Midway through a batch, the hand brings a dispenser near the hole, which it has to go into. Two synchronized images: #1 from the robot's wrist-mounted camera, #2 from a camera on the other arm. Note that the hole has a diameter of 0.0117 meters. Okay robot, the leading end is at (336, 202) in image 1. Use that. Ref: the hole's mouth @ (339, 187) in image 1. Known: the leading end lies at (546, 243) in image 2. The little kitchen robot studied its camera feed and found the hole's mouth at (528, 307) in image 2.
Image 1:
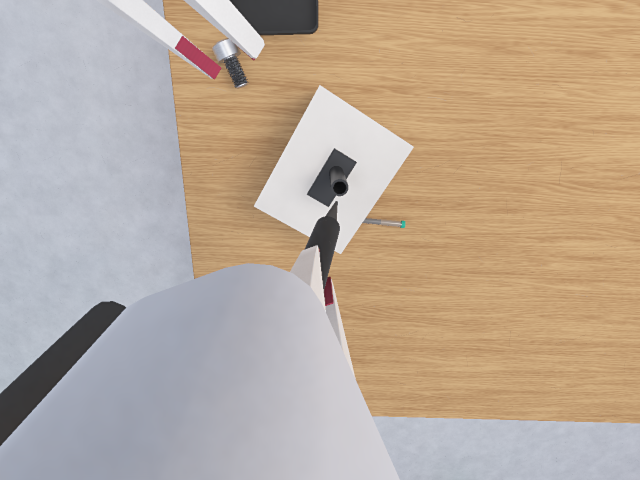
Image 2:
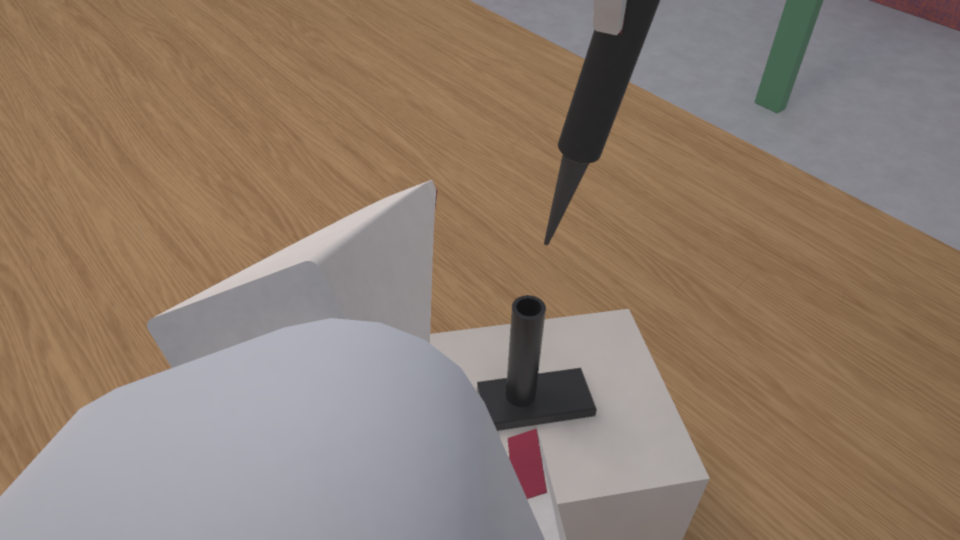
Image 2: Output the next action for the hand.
Swing the dispenser's rear end 9.5 deg to the left and 3.3 deg away from the viewer, pivoting on its leading end. Shift the dispenser 4.7 mm to the left and 1.9 mm away from the viewer. Then guide it straight in.
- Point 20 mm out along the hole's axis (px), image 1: (341, 193)
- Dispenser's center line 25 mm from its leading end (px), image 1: (332, 213)
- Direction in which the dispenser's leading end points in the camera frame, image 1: [0.16, -0.43, 0.89]
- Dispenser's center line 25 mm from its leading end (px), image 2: (561, 199)
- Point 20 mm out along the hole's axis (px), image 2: (531, 275)
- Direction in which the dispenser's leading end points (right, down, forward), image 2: [-0.18, 0.67, 0.72]
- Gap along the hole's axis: 40.5 mm
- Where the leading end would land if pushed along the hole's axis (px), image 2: (538, 311)
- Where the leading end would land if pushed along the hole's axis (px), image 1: (334, 189)
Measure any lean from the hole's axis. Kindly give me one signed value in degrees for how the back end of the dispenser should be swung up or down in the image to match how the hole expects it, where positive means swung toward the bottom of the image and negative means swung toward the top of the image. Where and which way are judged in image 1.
-3.7°
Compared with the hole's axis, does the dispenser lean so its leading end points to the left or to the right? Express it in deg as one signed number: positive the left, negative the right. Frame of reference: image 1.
-9.4
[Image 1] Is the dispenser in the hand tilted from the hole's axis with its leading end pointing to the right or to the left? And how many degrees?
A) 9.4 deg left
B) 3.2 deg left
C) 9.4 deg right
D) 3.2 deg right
C
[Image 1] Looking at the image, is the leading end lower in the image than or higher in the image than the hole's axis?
Lower
